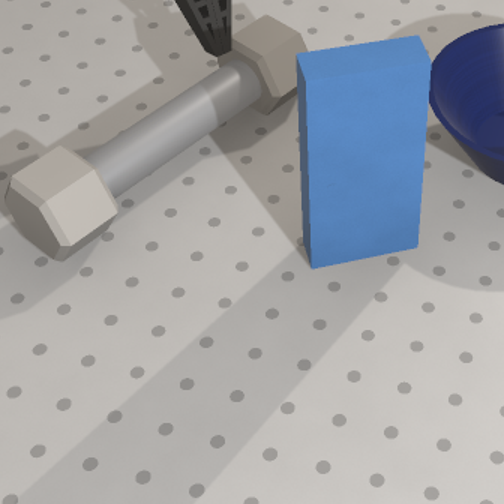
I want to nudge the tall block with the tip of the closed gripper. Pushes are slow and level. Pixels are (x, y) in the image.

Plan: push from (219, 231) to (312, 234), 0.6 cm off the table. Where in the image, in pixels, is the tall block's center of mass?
(362, 158)

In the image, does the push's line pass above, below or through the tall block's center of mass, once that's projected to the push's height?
Through it

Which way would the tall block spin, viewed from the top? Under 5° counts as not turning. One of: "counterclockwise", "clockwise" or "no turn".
no turn
